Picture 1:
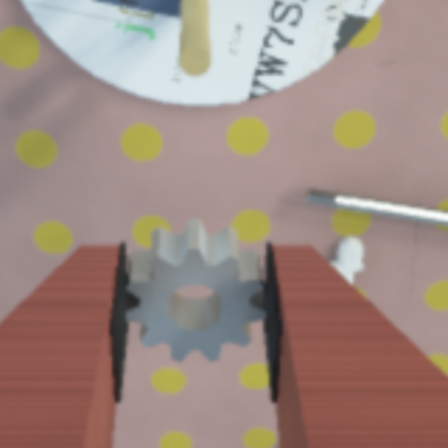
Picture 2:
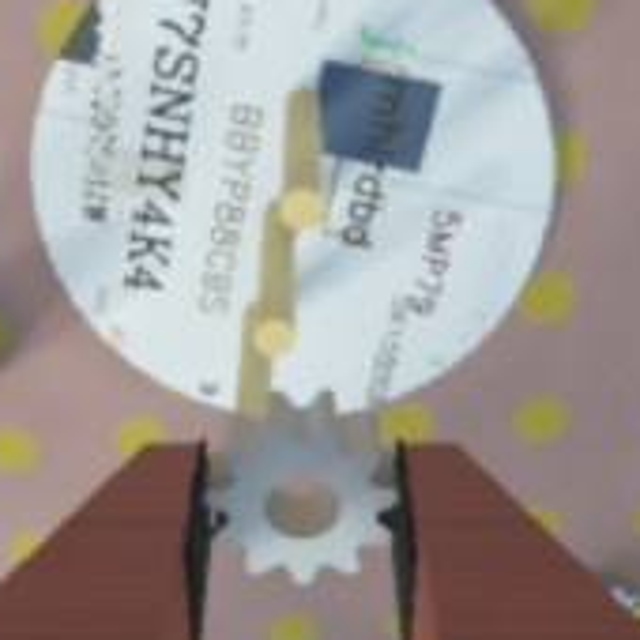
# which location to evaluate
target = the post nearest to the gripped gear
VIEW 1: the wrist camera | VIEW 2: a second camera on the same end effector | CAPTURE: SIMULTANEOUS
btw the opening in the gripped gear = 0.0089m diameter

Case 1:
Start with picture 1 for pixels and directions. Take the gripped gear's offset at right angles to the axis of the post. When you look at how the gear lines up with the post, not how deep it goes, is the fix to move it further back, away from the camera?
No
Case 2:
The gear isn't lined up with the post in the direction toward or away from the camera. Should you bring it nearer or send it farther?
Nearer
